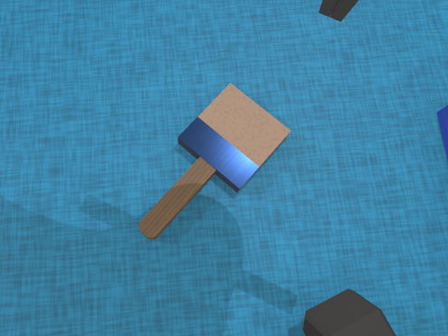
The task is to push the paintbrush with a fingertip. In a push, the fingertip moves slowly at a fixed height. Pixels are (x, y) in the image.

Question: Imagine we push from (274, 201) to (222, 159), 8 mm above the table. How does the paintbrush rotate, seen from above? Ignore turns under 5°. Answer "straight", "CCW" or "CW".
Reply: straight

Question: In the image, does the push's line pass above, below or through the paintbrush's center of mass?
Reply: Through it

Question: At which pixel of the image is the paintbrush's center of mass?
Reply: (217, 155)

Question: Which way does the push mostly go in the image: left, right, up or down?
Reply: left
